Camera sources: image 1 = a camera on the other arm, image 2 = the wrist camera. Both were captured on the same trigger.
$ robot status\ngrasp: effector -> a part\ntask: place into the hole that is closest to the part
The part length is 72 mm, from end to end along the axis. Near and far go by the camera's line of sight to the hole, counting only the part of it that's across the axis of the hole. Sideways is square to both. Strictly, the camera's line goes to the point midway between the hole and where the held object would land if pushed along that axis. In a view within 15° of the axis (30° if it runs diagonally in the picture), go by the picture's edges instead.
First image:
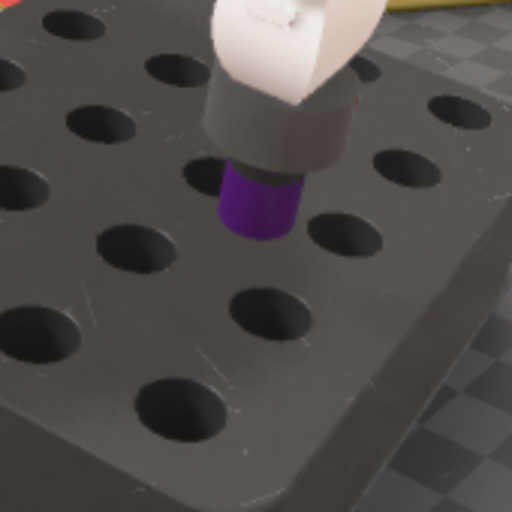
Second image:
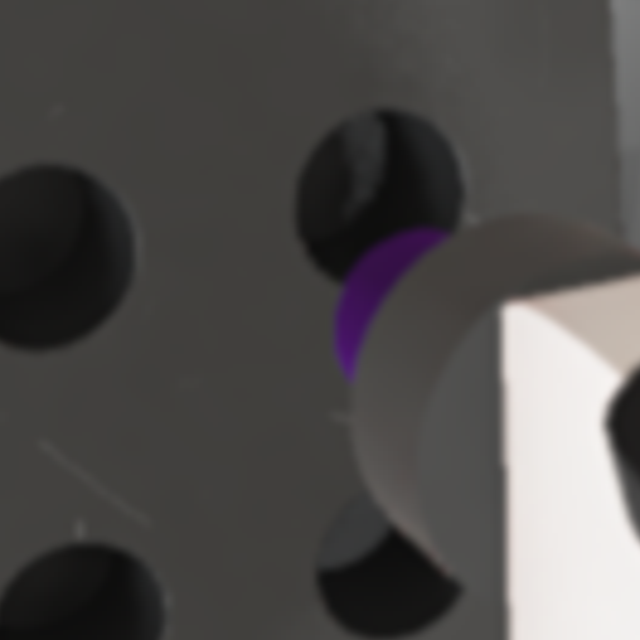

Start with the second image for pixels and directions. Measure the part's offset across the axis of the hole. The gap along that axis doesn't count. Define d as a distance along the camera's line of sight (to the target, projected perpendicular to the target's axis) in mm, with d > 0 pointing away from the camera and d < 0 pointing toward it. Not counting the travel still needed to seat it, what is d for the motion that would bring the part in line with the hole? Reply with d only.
2.3
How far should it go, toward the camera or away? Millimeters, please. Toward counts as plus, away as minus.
-2.3 mm
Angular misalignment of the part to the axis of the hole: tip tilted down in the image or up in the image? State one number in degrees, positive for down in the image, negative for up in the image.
0
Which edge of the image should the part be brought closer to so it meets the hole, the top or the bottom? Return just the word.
top
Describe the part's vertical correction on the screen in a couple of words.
Move it up
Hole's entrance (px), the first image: (271, 312)
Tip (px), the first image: (255, 218)
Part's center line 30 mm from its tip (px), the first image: (291, 57)
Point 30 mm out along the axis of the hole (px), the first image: (307, 166)
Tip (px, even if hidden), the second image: (414, 317)
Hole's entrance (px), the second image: (382, 201)
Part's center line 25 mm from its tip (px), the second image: (573, 429)
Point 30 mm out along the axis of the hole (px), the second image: (552, 302)
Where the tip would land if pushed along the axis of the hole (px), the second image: (320, 251)
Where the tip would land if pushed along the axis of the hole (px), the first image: (235, 307)
